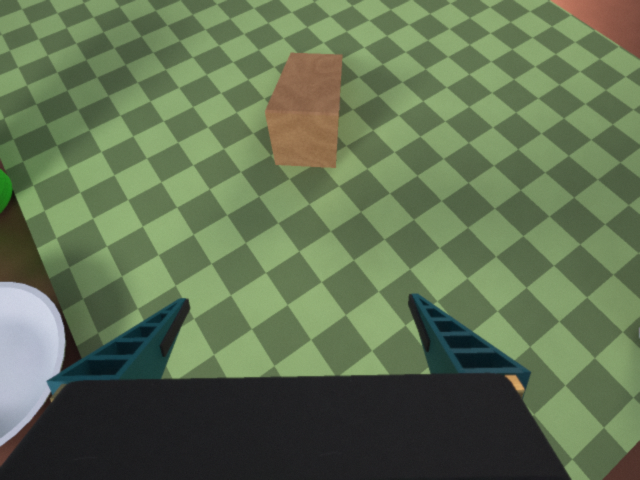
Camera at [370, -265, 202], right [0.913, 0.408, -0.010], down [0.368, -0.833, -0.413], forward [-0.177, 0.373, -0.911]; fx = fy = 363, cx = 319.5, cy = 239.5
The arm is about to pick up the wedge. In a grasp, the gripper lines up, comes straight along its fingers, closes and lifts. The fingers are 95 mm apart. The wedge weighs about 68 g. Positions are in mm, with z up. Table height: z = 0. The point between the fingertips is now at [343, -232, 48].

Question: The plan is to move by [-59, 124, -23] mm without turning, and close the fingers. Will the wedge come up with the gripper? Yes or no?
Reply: Yes
